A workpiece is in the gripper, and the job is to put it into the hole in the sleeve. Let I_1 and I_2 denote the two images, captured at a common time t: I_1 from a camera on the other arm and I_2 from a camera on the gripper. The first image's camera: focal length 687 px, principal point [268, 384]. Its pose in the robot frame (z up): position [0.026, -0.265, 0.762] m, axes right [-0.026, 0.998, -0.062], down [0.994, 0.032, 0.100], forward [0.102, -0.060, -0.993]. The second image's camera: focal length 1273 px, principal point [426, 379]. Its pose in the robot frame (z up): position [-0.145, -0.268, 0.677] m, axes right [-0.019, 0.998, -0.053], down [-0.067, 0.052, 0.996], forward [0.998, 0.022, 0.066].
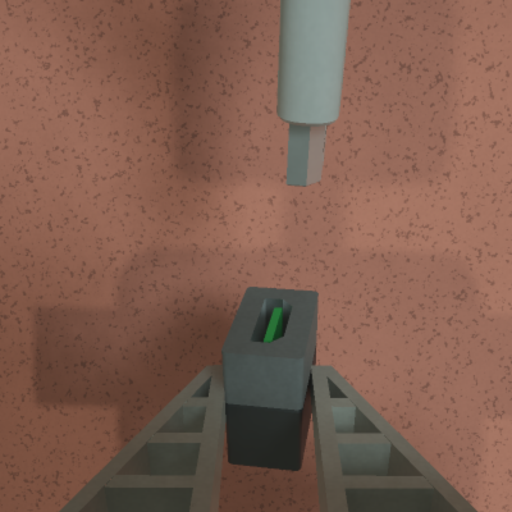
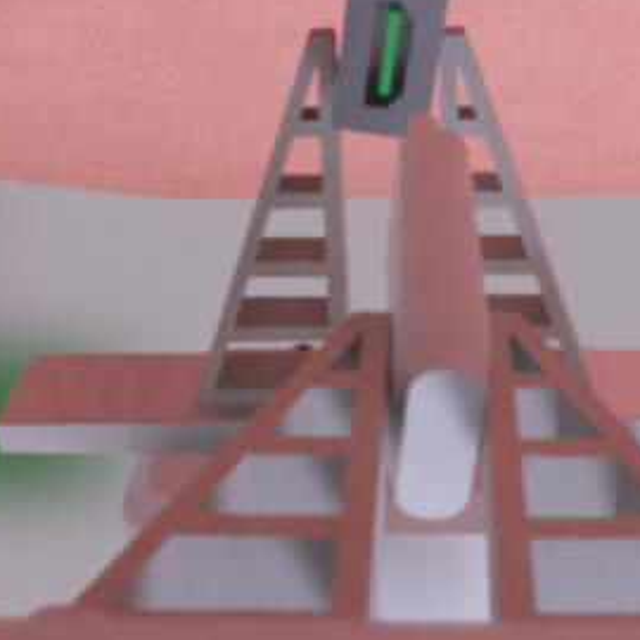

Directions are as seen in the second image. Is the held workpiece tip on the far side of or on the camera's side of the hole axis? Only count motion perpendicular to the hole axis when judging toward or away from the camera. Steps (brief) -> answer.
The second image: tip at [423, 169], hole at [389, 55]
The first image: tip at [306, 166], hole at [273, 319]
Let g be the gap along the axis, d the offset away from the second image's camera, and s the offset to the right in the second image
s ≈ 5.2 mm
In the second image it looks 12.3 mm out along the axis: 0.33 g + 0.94 d - 0.04 s = 12.3
In the first image it looks 21.5 mm out along the axis: 0.87 g - 0.5 d - 0.04 s = 21.5
Solving: g = 27.1 mm, d = 3.8 mm
Answer: Far side
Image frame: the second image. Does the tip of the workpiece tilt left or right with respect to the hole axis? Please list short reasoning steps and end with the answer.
Tip at [423, 169]
30 mm back along its center line: [432, 317]
If it were straight, that would be at [420, 297]
The difference has a component of 13.7 px right
At about 10.26 px/mm, that's 13.7 / 10.26 = 1.3 mm
Its rear end leans asin(1.3 / 30) = 2° that way, so its tip points left
Answer: Left
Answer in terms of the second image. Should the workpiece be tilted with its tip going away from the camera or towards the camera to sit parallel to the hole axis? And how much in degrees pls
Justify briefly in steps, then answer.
If it were straight, the workpiece would be seen about 24° from end-on
It's seen about 29° from end-on
Its rear end leans 29 - 24 = 5° away from the camera, so its tip points towards the camera
Answer: Away, 5°
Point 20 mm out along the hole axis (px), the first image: [272, 205]
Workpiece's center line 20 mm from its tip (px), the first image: [317, 8]
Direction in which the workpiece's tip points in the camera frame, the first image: [-0.03, 0.77, 0.64]
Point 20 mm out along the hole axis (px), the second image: [383, 112]
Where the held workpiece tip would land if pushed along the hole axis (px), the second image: [426, 85]
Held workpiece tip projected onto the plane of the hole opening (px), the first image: [302, 332]
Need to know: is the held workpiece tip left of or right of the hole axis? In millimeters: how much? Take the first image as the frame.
Right, 5.0 mm
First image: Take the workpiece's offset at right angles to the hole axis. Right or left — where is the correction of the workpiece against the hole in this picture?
Left
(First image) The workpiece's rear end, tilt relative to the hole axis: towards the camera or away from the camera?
Towards
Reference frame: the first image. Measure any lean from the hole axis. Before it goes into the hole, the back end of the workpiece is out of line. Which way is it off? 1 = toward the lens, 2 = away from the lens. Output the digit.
1
